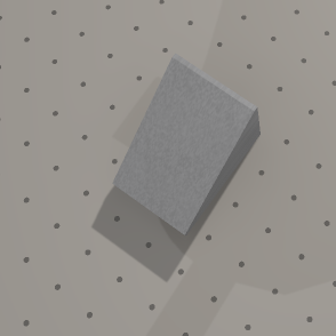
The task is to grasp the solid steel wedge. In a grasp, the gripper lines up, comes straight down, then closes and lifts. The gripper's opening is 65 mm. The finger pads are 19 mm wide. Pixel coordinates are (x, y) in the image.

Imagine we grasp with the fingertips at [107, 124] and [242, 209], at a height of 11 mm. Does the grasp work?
Yes.
